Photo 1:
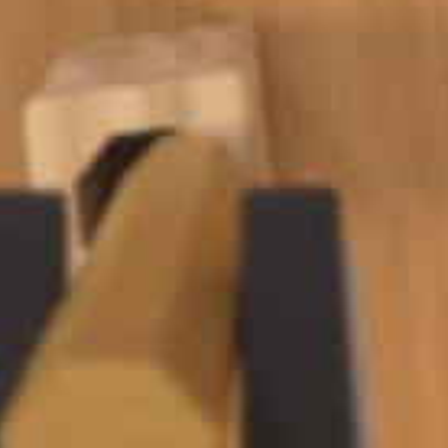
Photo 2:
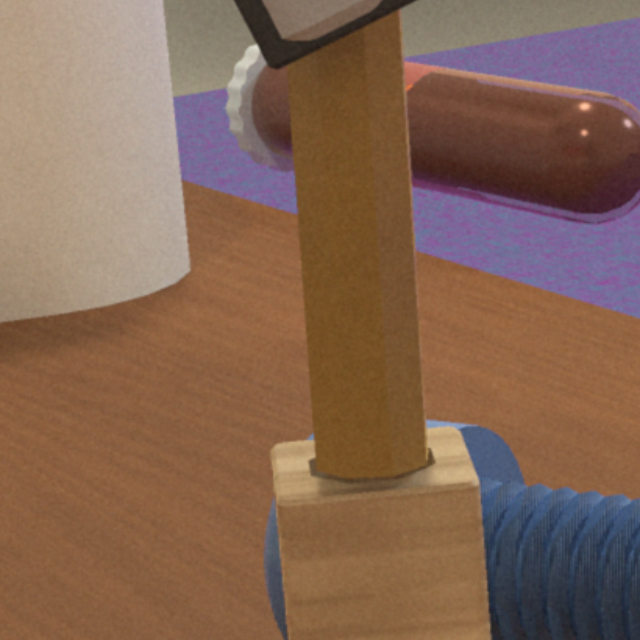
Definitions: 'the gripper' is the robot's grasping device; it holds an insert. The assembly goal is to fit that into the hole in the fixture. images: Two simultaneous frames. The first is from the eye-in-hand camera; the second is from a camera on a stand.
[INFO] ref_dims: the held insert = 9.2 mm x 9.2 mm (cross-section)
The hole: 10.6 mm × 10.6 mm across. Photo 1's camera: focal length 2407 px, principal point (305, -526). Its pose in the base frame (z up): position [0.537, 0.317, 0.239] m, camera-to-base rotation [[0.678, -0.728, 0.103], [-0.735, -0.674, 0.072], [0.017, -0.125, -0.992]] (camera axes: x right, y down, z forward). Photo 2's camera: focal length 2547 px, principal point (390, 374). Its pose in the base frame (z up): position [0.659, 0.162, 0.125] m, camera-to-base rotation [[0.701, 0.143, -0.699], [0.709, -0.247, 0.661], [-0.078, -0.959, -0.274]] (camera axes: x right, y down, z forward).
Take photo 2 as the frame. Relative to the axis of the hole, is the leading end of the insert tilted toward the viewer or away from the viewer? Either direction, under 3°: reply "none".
none
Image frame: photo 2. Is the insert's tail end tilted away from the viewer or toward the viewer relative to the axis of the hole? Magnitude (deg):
1° away
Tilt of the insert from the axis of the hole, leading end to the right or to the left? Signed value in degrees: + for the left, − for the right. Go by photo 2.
1
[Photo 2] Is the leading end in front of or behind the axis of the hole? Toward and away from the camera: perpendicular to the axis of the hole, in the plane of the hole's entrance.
in front
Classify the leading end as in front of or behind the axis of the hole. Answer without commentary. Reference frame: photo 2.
in front
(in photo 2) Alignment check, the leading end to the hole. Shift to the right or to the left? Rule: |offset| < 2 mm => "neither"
neither
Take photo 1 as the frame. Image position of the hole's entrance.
(149, 204)
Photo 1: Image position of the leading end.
(189, 201)
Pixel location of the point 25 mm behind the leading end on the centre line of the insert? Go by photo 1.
(170, 266)
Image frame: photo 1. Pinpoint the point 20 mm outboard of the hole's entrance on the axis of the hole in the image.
(134, 258)
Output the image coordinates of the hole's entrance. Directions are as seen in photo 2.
(371, 461)
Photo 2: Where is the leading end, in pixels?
(372, 460)
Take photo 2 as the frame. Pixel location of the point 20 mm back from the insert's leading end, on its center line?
(356, 226)
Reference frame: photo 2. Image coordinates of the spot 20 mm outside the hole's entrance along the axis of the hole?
(352, 231)
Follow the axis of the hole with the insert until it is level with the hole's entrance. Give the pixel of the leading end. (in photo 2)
(373, 472)
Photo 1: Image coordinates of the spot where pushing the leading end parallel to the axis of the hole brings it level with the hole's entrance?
(190, 199)
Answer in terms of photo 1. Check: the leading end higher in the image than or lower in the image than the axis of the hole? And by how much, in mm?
0.3 mm higher
